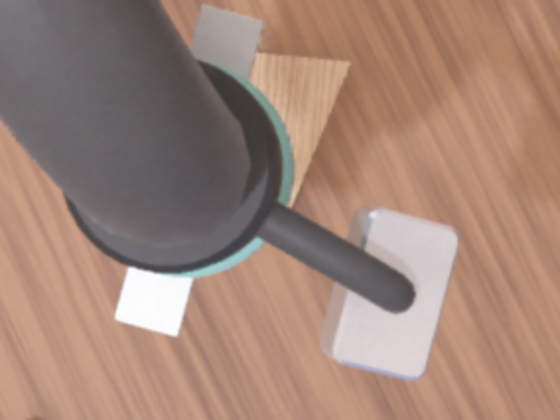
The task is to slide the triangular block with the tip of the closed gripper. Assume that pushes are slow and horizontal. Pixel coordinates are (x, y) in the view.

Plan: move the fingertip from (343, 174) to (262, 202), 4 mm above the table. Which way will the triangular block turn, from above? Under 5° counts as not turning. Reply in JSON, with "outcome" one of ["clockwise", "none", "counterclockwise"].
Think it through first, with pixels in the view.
In the view, it goes mostly left.
The center of mass is at (292, 116).
The push's line passes below the center of mass.
Pushing left, below the center of mass, turns it clockwise.
Answer: {"outcome": "clockwise"}
